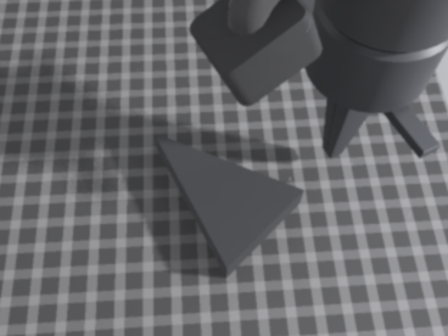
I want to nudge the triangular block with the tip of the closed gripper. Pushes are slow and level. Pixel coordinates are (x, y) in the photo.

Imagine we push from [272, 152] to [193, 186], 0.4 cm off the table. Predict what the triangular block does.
It slides, and turns counterclockwise by about 30° (seen from above).
